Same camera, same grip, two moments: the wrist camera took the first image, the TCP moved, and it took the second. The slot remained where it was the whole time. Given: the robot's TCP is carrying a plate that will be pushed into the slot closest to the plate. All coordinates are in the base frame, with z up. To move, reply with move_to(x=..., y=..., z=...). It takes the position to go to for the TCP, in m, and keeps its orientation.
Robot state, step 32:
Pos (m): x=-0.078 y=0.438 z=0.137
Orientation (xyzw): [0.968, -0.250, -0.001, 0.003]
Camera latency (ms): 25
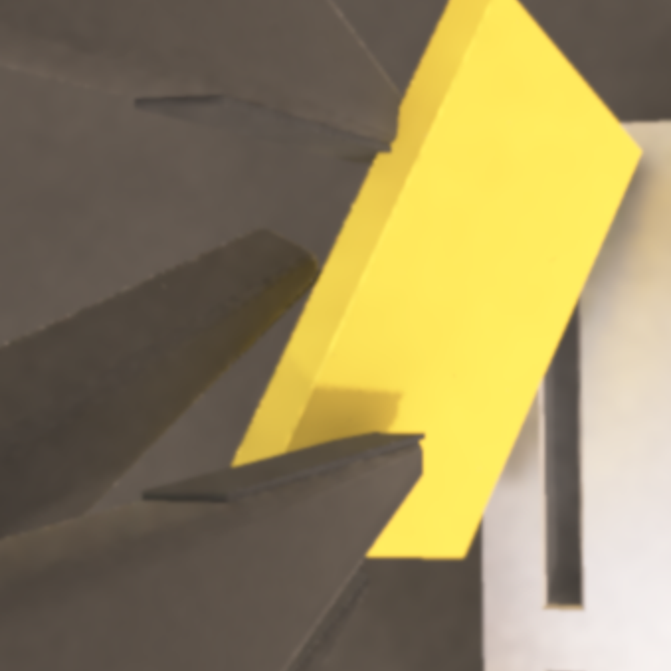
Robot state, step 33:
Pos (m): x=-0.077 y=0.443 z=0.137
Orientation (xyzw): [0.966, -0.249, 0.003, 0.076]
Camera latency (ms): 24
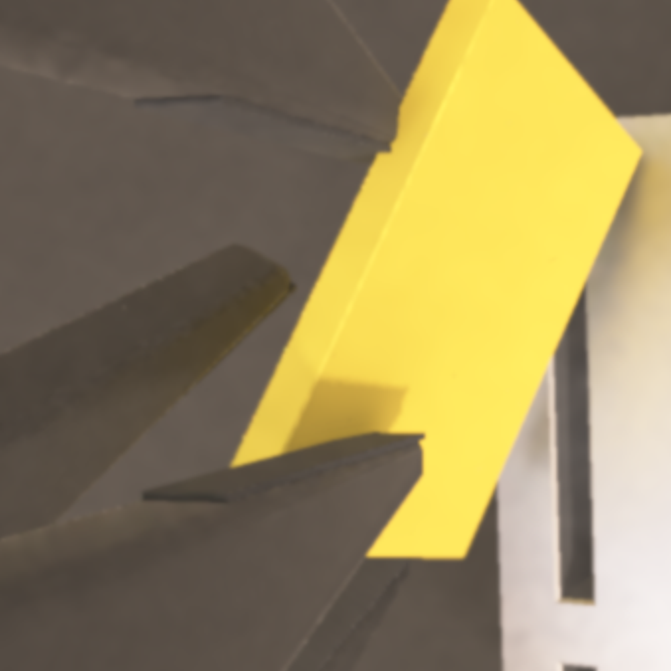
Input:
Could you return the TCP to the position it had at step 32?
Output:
move_to(x=-0.078, y=0.438, z=0.137)
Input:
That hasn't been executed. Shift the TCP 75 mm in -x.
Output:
move_to(x=-0.152, y=0.443, z=0.137)
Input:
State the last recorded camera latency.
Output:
24 ms
